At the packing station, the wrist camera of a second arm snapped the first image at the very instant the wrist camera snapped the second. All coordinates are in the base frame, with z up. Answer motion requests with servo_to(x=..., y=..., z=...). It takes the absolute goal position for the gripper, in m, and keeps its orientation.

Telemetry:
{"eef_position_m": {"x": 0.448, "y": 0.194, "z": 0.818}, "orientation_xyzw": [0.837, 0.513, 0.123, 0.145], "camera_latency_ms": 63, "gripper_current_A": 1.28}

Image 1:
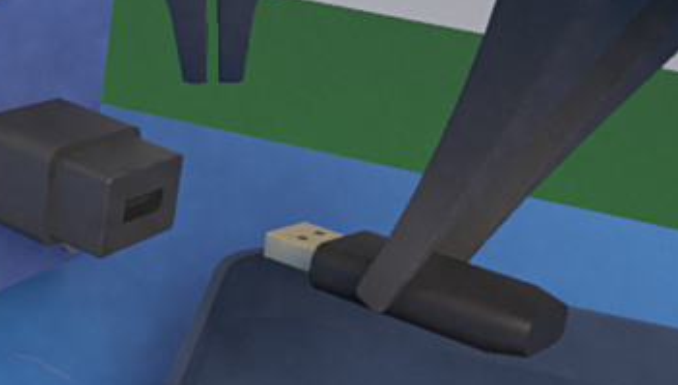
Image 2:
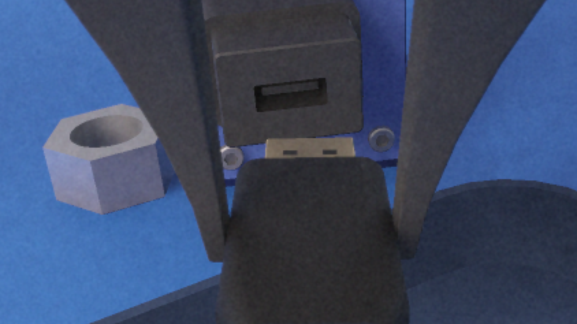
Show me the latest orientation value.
[0.837, 0.513, 0.123, 0.145]
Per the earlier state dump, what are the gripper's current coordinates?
{"x": 0.448, "y": 0.194, "z": 0.818}
